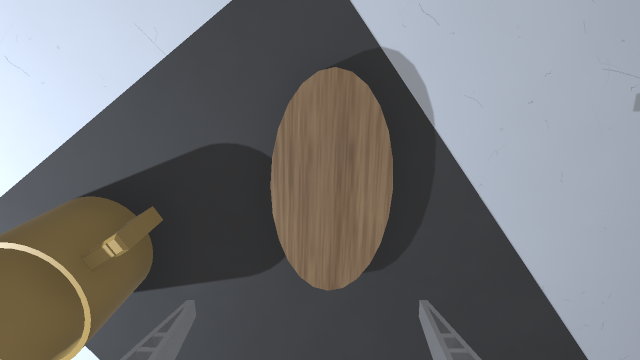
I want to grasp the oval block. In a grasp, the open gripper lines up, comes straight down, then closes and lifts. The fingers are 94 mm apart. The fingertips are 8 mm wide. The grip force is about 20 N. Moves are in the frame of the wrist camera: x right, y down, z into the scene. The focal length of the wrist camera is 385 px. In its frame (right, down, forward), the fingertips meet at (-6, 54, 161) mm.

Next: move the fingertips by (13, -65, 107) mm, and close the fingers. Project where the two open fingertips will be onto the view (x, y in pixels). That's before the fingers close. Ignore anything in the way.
(263, 164) and (398, 163)

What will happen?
It's held firmly, and lifts cleanly.

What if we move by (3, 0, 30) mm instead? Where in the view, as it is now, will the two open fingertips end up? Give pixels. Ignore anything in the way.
(220, 288) and (409, 288)

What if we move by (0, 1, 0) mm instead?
(195, 309) and (419, 310)

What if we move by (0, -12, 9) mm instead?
(202, 273) and (413, 273)

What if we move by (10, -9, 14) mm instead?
(226, 279) and (432, 279)

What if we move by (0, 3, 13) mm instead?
(204, 306) and (411, 306)

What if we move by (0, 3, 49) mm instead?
(224, 283) and (395, 283)

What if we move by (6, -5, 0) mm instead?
(210, 297) and (434, 297)

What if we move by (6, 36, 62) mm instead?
(240, 335) and (402, 335)
